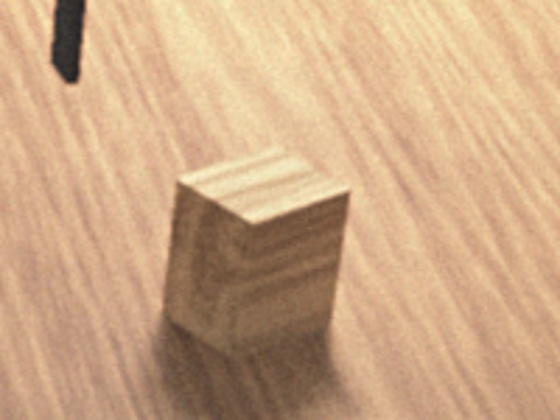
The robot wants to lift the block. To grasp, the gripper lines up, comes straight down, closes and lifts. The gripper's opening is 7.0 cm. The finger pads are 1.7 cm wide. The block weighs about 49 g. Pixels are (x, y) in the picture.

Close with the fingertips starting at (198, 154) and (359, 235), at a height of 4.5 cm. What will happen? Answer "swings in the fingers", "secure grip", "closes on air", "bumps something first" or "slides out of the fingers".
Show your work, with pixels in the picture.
Way in: clear.
The fingers overlap it by 0.6 cm from their tips.
Width at the pads: 3.7 cm
Once gripped, the pads press on it about 5° from head-on.
Weight: about 49 g
Center of mass: (255, 252), 0.7 cm horizontally from the middle of where it's gripped
The pads can hold that.
Answer: secure grip
